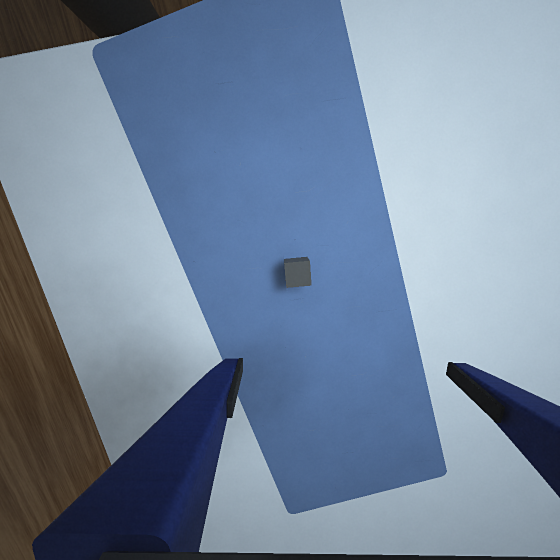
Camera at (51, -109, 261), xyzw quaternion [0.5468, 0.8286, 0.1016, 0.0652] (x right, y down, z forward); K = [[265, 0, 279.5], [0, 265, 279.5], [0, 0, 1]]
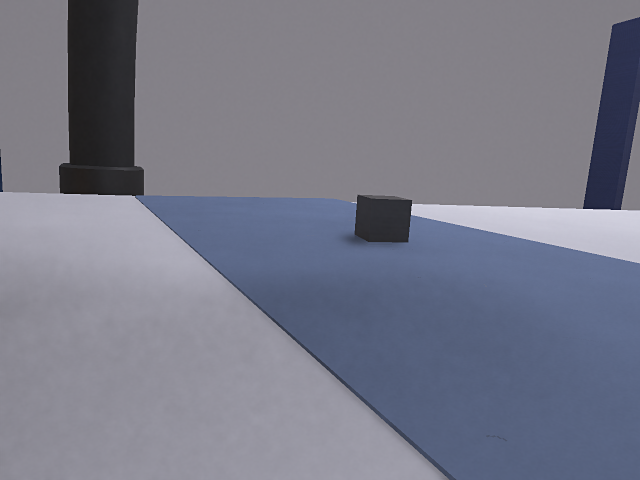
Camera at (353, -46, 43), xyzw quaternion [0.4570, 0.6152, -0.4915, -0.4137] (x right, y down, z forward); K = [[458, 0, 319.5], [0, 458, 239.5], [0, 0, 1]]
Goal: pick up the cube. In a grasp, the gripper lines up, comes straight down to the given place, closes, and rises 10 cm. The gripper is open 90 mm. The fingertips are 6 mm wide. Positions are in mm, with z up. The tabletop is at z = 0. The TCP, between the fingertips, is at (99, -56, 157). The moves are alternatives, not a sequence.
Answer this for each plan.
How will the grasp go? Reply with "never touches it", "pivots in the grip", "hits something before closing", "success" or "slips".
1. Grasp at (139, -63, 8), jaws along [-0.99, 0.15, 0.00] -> hits something before closing
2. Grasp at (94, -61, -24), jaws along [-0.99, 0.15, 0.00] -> hits something before closing
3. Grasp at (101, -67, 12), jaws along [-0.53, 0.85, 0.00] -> success
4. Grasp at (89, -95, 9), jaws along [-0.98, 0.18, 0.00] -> never touches it
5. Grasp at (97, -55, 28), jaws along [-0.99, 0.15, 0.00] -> never touches it
